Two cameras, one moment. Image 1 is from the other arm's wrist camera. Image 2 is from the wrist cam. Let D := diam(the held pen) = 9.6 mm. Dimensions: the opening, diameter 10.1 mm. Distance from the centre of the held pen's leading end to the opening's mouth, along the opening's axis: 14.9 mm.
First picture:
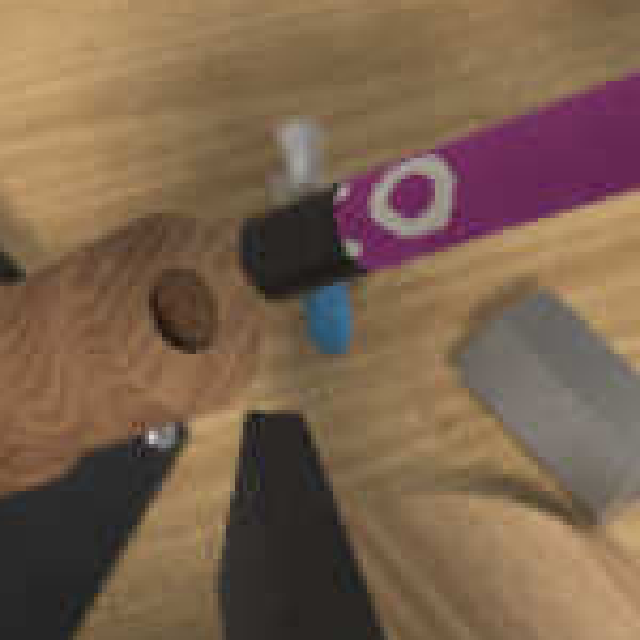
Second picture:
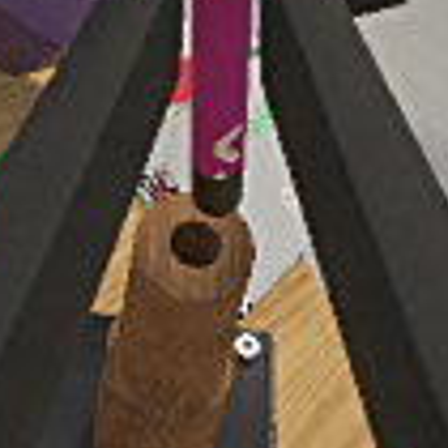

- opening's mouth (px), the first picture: (185, 310)
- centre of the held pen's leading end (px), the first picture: (262, 259)
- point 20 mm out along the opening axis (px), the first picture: (306, 258)
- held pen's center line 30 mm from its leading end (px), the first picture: (517, 172)
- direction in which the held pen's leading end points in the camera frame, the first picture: [-0.62, 0.21, 0.75]
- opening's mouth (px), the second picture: (195, 243)
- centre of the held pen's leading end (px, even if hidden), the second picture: (216, 195)
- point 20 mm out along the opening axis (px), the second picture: (210, 176)
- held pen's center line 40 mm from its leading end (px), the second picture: (220, 55)
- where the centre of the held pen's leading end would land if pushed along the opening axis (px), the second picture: (205, 245)
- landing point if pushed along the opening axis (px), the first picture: (174, 298)

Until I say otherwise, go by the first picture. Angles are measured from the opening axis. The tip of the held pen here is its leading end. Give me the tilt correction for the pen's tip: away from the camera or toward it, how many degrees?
Away from the camera, 8°

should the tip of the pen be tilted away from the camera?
yes

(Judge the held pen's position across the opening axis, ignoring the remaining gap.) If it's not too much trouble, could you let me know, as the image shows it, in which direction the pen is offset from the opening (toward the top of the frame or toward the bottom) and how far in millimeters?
Toward the top of the frame, 2 mm

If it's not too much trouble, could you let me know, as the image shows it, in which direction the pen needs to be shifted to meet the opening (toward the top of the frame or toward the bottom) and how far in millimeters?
Toward the bottom of the frame, 2 mm

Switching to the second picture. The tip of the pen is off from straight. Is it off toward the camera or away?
away

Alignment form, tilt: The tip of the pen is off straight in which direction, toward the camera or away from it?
The tip is off straight by 7° away from the camera.
